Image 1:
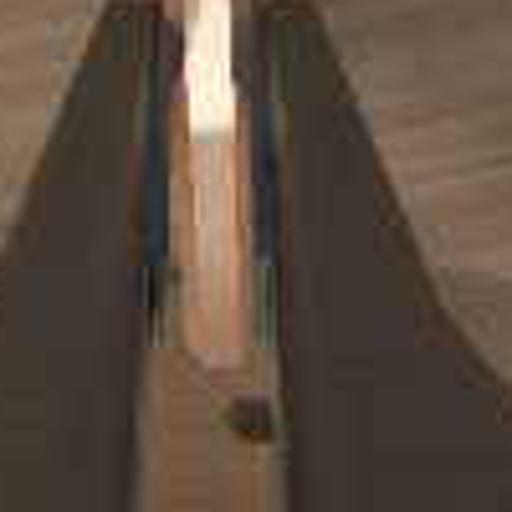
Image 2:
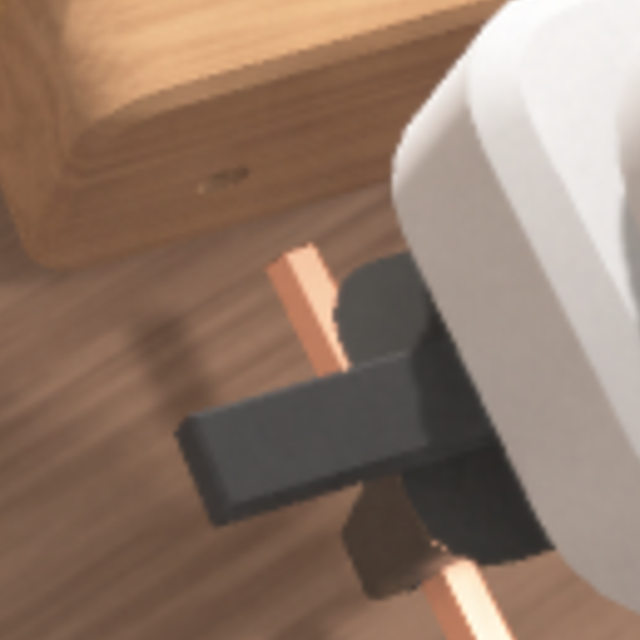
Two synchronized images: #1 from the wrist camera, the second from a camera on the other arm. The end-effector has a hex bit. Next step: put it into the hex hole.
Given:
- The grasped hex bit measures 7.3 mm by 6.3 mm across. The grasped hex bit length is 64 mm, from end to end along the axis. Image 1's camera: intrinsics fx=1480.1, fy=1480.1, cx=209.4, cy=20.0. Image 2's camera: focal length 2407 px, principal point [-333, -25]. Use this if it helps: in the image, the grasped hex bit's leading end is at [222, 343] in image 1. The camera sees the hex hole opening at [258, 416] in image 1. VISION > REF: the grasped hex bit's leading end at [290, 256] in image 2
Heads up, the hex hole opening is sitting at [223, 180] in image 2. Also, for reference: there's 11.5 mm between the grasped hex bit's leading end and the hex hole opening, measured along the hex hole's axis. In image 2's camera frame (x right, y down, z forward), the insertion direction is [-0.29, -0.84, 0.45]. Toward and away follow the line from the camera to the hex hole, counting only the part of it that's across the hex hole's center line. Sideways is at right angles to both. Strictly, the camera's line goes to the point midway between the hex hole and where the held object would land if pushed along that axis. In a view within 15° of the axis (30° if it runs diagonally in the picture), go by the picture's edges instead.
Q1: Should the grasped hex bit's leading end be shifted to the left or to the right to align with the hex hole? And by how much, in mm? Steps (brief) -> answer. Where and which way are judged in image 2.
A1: Leading end at [290, 256], hex hole at [223, 180]
Gap along the axis ≈ 11.5 mm
Pushed straight in, it lands at [252, 172]
Its miss has a component of 29.8 px to the right
Scale that way ≈ 8.25 px/mm
Offset = 29.8 / 8.25 = 3.6 mm
Answer: Left, 3.6 mm
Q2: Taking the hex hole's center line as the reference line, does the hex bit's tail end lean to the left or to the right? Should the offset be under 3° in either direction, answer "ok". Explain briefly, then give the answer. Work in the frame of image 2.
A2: Leading end at [290, 256]
30 mm back along its center line: [405, 486]
If it were straight, that would be at [397, 489]
The difference has a component of 8.2 px to the right
At about 8.82 px/mm, that's 8.2 / 8.82 = 0.9 mm
Its tail end leans asin(0.9 / 30) = 2° that way, so its leading end points to the left
Answer: ok
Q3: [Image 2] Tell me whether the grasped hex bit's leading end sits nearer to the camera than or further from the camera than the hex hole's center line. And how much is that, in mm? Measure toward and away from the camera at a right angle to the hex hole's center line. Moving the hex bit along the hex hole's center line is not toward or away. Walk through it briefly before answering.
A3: Image 2: leading end at [290, 256], hex hole at [223, 180]
Image 1: leading end at [222, 343], hex hole at [258, 416]
Let g be the gap along the axis, d the offset away from image 2's camera, and s the offset to the right in image 2
s ≈ 3.6 mm
In image 2 it looks 11.4 mm out along the axis: 0.95 g + 0.3 d = 11.4
In image 1 it looks 6.9 mm out along the axis: 0.62 g + 0.71 d - 0.34 s = 6.9
Solving: g = 11.6 mm, d = 1.3 mm
Answer: Further, 1.3 mm
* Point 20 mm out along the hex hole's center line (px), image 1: [262, 283]
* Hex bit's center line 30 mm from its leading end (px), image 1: [212, 113]
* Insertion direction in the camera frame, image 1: [0.00, 0.80, 0.60]
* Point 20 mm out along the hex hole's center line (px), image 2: [290, 328]
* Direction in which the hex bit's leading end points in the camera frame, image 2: [-0.33, -0.84, 0.44]
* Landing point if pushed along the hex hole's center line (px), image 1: [221, 417]
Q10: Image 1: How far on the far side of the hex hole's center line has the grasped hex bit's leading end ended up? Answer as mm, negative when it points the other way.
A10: -0.2
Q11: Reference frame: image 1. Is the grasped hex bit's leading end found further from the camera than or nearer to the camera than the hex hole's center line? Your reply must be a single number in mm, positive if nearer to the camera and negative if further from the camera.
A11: 0.2
